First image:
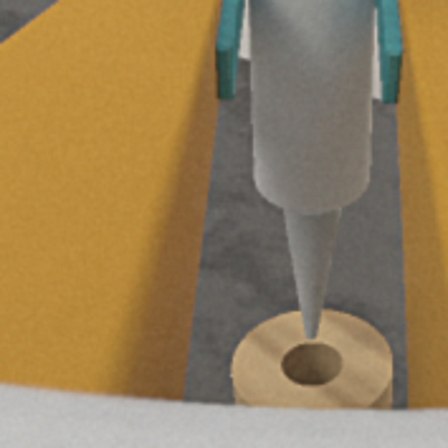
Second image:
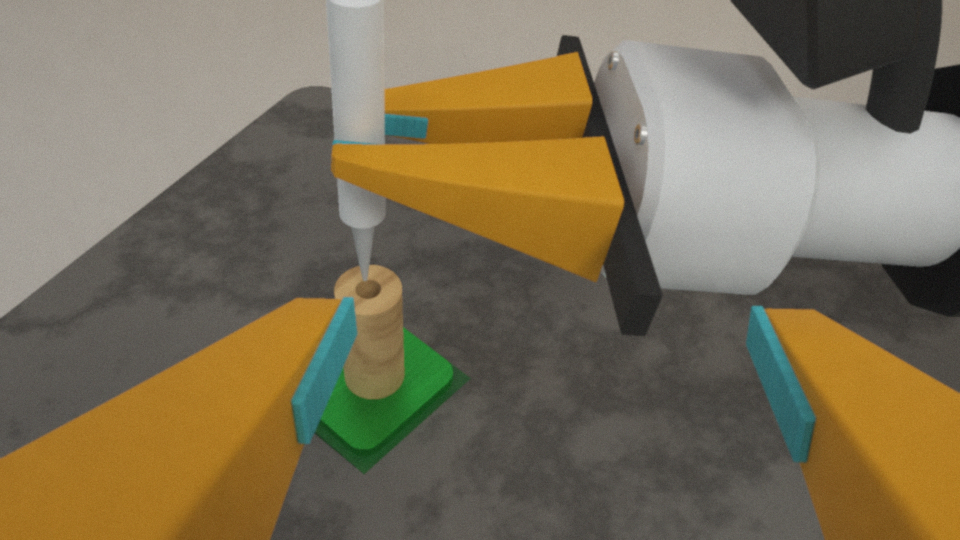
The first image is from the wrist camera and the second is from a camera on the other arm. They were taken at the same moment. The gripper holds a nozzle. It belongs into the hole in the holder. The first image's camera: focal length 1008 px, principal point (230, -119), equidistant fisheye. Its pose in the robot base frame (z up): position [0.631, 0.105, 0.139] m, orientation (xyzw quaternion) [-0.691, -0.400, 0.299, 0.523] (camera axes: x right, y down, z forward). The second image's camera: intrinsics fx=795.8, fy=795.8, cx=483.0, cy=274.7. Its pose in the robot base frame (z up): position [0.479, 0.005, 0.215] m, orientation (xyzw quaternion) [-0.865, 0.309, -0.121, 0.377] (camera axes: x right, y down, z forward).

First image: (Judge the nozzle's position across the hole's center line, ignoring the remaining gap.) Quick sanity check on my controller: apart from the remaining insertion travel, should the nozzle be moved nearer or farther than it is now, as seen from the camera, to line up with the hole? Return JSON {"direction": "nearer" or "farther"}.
{"direction": "nearer"}

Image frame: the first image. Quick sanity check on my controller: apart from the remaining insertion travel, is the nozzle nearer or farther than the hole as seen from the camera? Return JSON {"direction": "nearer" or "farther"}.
{"direction": "farther"}

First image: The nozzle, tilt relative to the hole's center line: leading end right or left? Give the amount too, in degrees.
2° left

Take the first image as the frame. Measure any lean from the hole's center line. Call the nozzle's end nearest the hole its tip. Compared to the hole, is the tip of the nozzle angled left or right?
Left.

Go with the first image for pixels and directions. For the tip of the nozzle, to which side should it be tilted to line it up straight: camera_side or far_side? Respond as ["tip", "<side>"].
["tip", "camera_side"]

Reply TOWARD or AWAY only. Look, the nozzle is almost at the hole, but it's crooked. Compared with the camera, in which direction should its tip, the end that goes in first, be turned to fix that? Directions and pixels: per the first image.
TOWARD
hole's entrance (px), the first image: (312, 363)
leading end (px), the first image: (311, 335)
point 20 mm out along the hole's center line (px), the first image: (306, 246)
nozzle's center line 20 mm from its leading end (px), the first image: (312, 215)
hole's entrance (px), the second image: (368, 289)
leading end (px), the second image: (364, 279)
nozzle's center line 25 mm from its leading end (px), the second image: (362, 214)
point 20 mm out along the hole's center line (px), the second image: (364, 241)
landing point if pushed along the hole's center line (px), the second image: (365, 289)
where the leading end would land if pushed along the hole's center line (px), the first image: (312, 359)
